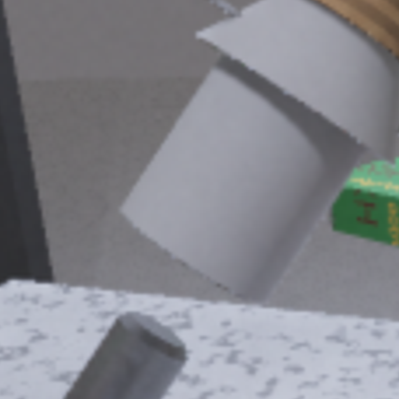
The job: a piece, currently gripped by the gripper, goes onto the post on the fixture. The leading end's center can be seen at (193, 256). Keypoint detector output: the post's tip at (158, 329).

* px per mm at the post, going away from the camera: 1.6
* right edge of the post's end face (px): (185, 346)
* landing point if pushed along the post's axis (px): (143, 331)
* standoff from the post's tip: 10.9 mm
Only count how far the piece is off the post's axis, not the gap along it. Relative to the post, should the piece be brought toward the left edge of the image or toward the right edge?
It should be brought toward the right edge.
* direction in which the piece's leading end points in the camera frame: [-0.55, 0.83, 0.03]
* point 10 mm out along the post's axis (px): (202, 263)
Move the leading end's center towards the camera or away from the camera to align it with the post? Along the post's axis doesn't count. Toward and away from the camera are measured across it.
away
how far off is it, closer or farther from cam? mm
closer, 5.8 mm
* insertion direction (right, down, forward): [-0.55, 0.83, 0.03]
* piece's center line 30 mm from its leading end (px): (330, 48)
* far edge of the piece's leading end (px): (199, 247)
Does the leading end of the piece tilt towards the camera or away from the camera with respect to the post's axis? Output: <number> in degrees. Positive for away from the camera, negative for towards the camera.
0
